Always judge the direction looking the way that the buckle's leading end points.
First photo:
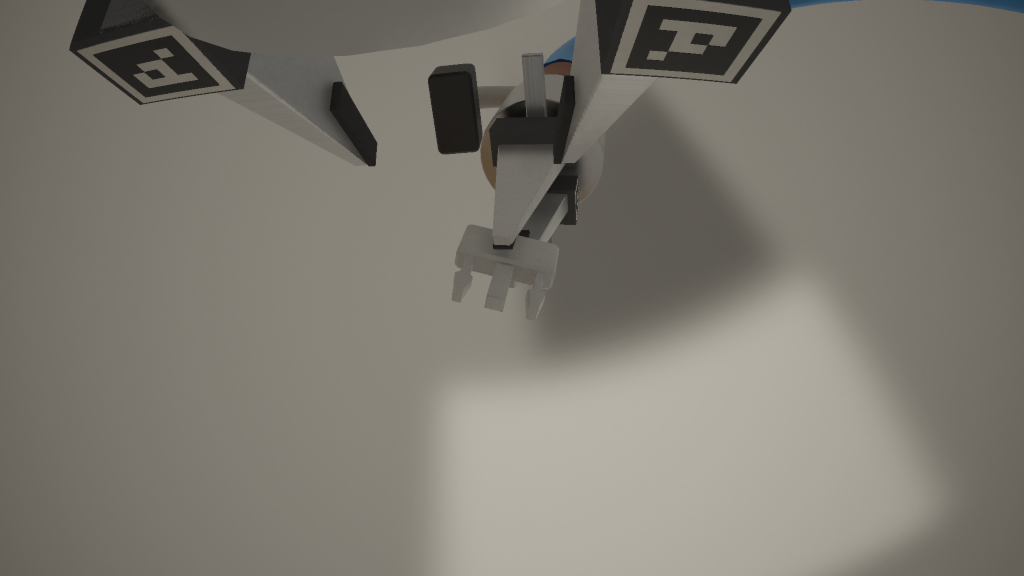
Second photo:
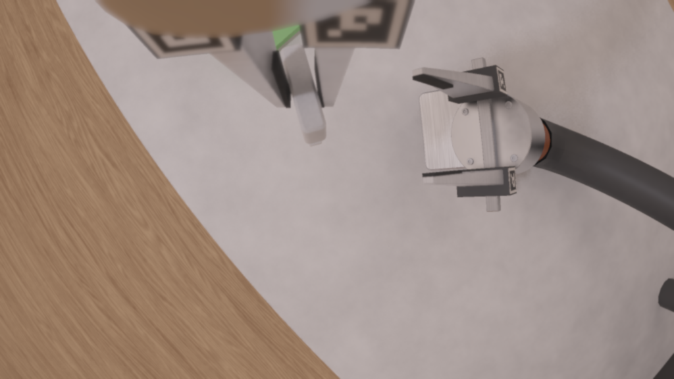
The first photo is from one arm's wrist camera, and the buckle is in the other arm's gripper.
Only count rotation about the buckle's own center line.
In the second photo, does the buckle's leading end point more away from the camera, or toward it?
Away
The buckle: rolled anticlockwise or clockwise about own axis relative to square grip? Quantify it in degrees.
16° anticlockwise
